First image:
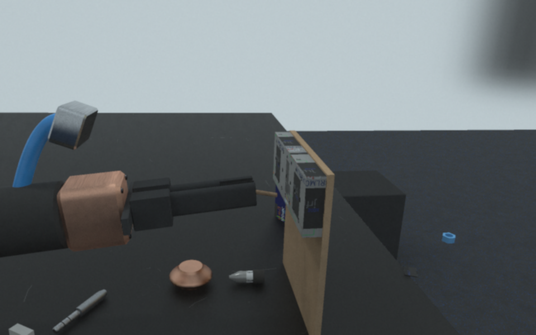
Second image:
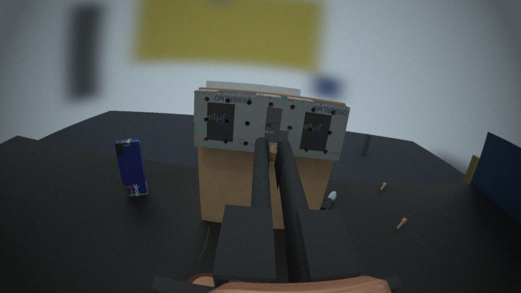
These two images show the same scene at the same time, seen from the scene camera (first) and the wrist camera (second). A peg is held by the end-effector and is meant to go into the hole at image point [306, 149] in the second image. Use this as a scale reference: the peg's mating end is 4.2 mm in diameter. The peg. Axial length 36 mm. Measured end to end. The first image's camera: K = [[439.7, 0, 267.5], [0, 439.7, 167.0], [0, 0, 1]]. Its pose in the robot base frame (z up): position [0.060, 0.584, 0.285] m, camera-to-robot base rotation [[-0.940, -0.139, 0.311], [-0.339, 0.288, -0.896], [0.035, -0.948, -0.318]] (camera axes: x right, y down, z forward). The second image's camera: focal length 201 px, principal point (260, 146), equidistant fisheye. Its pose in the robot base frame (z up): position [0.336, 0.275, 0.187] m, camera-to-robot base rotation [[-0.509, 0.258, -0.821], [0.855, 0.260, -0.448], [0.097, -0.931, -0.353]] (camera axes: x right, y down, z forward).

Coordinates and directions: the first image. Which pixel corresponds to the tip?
(277, 195)

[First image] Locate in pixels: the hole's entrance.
(293, 211)

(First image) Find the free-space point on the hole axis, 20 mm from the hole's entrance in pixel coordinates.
(272, 212)

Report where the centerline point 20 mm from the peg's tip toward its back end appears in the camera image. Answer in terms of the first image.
(257, 192)

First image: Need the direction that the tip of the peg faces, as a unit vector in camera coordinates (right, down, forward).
[0.98, 0.16, 0.14]

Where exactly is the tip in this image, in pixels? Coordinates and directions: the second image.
(273, 147)

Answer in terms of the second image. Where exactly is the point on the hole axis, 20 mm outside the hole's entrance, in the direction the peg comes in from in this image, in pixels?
(310, 158)

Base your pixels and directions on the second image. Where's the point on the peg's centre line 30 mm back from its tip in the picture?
(272, 154)

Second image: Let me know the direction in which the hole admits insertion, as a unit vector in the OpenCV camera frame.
[0.03, -0.35, 0.94]

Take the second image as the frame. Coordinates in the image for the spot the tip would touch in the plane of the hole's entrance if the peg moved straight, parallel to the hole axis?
(273, 143)

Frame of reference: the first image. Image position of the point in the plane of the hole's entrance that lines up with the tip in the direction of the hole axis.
(286, 195)

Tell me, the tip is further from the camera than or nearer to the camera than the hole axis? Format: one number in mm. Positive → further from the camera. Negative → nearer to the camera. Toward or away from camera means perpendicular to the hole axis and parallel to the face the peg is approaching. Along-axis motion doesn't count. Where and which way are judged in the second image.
-16

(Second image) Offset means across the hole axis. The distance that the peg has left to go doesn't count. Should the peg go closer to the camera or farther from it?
Farther

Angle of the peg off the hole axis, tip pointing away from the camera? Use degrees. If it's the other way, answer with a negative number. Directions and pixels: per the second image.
+10

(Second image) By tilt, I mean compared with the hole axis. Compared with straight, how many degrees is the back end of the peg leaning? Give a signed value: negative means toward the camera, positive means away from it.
-10°

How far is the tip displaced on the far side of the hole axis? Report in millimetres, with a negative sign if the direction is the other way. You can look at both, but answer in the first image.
+29
